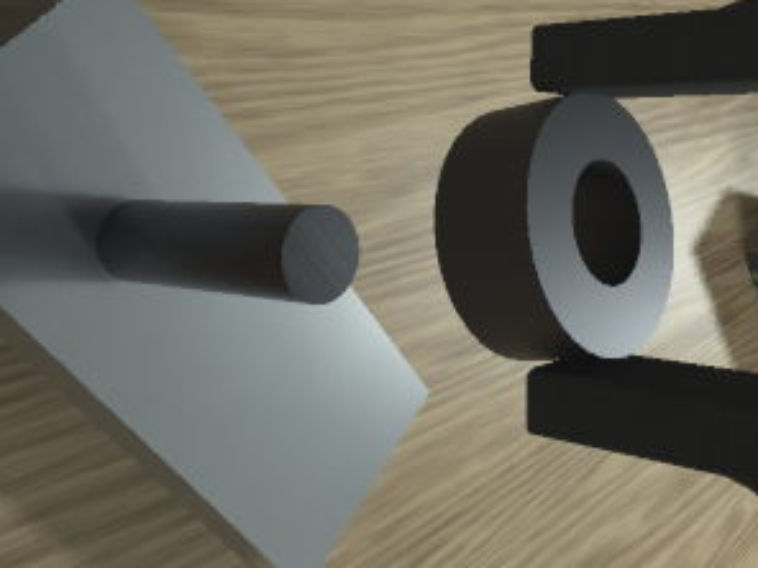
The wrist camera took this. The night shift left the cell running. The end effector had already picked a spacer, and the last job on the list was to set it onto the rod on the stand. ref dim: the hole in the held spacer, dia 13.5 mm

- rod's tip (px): (322, 254)
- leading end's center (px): (517, 233)
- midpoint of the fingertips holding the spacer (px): (564, 226)
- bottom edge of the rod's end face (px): (318, 304)
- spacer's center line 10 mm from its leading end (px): (591, 224)
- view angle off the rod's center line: 41.0 degrees
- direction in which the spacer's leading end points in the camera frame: [-0.79, 0.14, 0.59]
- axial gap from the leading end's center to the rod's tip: 29.0 mm
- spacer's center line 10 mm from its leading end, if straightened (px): (591, 236)
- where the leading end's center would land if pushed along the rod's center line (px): (343, 225)
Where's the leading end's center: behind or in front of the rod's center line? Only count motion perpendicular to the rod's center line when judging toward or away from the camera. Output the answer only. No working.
behind
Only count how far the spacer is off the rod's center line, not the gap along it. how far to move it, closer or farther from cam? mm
closer, 3.1 mm
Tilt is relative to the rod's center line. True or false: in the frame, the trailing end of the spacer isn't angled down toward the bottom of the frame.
True
